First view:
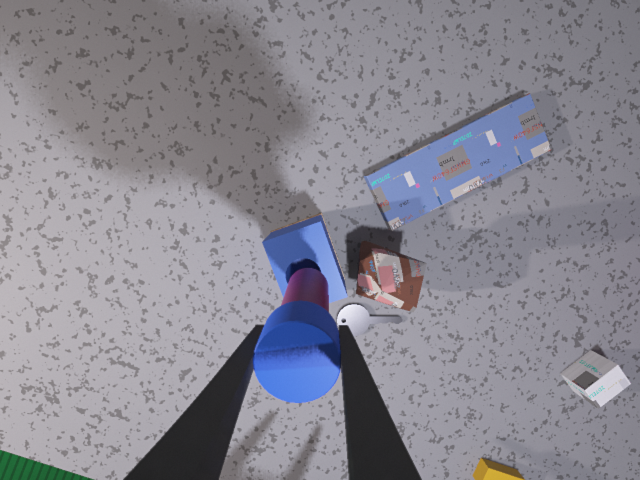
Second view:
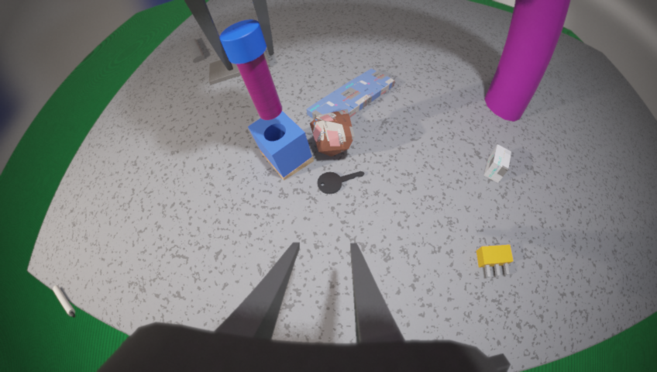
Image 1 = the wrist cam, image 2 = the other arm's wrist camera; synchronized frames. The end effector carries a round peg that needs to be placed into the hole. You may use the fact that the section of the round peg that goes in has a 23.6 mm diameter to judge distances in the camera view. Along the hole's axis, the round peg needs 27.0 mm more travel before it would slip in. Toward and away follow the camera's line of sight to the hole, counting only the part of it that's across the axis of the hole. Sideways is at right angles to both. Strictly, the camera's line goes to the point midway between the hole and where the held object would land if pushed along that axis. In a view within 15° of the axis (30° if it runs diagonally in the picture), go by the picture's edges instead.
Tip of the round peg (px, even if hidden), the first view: [308, 286]
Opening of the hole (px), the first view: [303, 275]
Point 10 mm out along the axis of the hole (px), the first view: [302, 280]
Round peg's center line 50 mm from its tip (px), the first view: [303, 318]
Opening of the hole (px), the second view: [274, 132]
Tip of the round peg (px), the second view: [271, 112]
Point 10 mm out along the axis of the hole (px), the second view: [272, 125]
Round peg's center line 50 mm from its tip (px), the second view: [255, 72]
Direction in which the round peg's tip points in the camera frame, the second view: [0.10, 0.47, 0.88]
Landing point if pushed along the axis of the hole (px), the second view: [278, 130]
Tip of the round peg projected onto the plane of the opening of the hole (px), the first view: [310, 274]
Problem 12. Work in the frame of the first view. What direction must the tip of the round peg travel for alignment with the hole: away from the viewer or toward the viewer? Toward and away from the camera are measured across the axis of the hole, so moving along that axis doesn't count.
Away
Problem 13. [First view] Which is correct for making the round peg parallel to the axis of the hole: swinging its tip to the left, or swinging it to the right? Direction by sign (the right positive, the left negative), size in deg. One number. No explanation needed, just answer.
0
